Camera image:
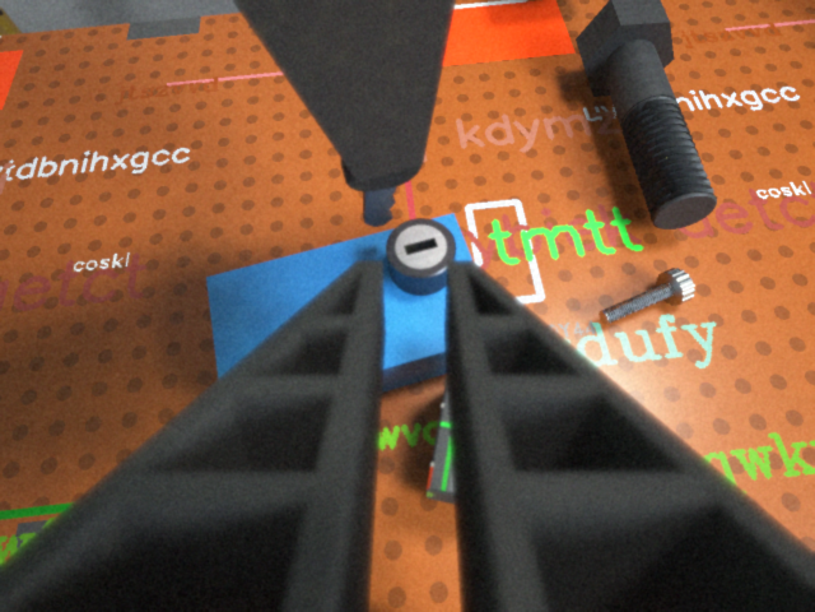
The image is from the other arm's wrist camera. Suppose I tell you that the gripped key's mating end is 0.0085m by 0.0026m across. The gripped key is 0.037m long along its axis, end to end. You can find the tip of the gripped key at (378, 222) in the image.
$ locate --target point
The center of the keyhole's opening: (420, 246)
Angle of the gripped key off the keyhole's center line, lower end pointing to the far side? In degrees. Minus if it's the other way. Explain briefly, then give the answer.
If it were straight, the gripped key would be seen about 36° from end-on
It's seen about 31° from end-on
Its upper end leans 36 - 31 = 5° to the near side, so its lower end points to the far side
Answer: 5

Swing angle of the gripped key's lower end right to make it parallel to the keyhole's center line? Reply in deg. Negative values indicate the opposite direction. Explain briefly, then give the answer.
Lower end at (378, 222)
20 mm back along its center line: (380, 180)
If it were straight, that would be at (370, 174)
The difference has a component of 10.3 px right
At about 4.03 px/mm, that's 10.3 / 4.03 = 2.6 mm
Its upper end leans asin(2.6 / 20) = 7° that way, so its lower end points left
Answer: 7

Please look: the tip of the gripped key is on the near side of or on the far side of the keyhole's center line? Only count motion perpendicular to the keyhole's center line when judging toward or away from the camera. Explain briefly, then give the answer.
Lower end at (378, 222), keyhole at (420, 246)
Gap along the axis ≈ 0.4 mm
Pushed straight in, it lands at (378, 223)
Its miss has a component of 26.9 px to the far side
Scale that way ≈ 2.95 px/mm
Offset = 26.9 / 2.95 = 9.1 mm
Answer: Far side

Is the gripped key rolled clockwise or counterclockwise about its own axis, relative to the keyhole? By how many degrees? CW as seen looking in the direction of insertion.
0°

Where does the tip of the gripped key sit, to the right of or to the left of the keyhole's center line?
Left

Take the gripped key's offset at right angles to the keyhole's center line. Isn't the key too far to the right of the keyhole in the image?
No

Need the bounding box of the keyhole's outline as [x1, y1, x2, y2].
[403, 237, 438, 255]

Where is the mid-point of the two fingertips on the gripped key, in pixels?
(383, 153)

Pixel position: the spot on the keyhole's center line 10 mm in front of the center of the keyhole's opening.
(420, 225)

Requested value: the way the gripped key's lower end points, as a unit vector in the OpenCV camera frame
[-0.11, 0.34, 0.93]

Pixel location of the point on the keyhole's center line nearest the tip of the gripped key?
(420, 245)
